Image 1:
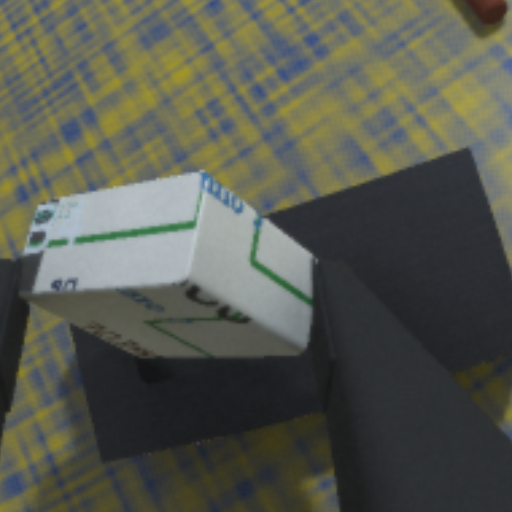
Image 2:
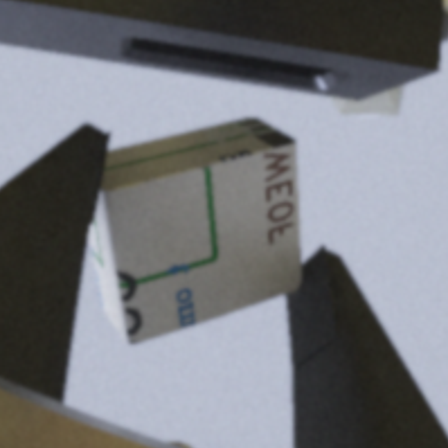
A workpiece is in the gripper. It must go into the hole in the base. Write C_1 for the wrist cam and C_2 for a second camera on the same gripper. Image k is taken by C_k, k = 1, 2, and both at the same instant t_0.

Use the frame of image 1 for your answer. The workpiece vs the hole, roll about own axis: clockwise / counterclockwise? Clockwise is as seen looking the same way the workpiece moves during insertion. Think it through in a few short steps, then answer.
Across its leading end, its midline runs from [214, 357] to [232, 265]
Matched to the hole, that would run from [226, 355] to [220, 268]
So it's rolled about 17° clockwise
Final answer: clockwise
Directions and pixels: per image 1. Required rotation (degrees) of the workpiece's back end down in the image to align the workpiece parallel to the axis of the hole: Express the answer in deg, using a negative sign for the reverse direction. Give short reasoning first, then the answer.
Leading end at [223, 310]
30 mm back along its center line: [118, 247]
If it were straight, that would be at [172, 305]
The difference has a component of 60.6 px up in the image
At about 6.15 px/mm, that's 60.6 / 6.15 = 9.9 mm
Its back end leans asin(9.9 / 30) = 19° that way, so its leading end points down in the image
Final answer: 19
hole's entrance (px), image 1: [215, 319]
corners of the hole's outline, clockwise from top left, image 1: [117, 300], [294, 247], [320, 337], [138, 386]
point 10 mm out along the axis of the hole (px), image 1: [201, 318]
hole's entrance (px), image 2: [232, 65]
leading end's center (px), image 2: [186, 149]
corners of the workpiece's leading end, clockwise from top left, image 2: [74, 157], [254, 114], [300, 140], [102, 191]
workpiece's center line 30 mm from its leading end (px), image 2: [200, 280]
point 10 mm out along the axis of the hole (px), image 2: [226, 114]
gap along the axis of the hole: 18.0 mm
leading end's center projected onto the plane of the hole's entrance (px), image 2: [199, 59]
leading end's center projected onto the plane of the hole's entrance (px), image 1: [246, 313]
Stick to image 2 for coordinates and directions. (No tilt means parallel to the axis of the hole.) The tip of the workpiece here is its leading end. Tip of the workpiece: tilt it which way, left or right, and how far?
12° to the right
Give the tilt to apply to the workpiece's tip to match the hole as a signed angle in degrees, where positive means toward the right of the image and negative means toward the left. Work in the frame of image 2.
+12°
